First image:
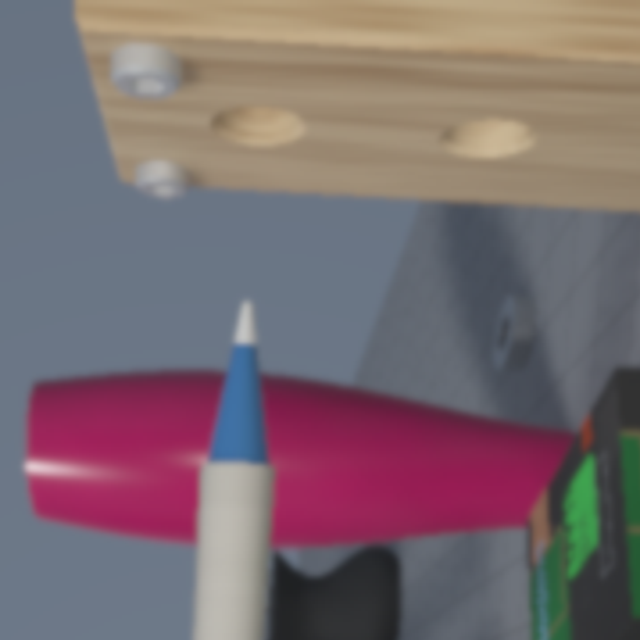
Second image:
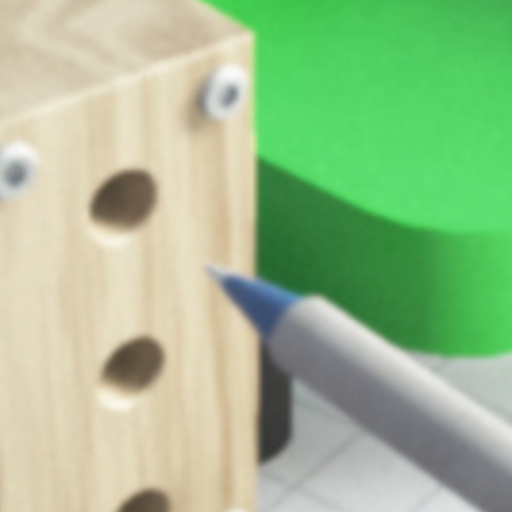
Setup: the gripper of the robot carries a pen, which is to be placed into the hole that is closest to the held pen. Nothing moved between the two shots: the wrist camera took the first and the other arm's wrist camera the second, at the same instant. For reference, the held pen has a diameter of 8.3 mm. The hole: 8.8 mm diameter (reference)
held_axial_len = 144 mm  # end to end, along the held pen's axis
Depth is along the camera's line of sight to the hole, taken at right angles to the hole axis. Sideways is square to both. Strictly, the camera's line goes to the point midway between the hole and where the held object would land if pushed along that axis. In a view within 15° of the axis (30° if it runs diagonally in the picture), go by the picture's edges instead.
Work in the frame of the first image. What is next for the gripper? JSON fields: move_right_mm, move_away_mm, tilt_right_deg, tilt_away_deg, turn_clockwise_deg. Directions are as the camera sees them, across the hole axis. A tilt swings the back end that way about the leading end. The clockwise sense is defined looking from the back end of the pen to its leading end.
{"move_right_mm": 0.1, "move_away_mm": -0.1, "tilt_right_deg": 0, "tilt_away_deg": 0, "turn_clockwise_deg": 0}
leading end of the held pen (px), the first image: [247, 303]
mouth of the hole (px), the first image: [258, 126]
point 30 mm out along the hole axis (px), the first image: [240, 444]
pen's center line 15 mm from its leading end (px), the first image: [239, 454]
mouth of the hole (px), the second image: [123, 206]
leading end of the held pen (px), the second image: [206, 266]
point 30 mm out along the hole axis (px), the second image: [288, 324]
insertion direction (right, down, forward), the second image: [-0.68, -0.44, 0.59]
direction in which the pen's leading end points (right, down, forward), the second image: [-0.68, -0.43, 0.59]
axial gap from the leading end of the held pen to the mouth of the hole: 16.0 mm
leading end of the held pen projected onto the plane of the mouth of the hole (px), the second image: [122, 206]
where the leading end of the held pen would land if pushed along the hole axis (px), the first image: [257, 127]
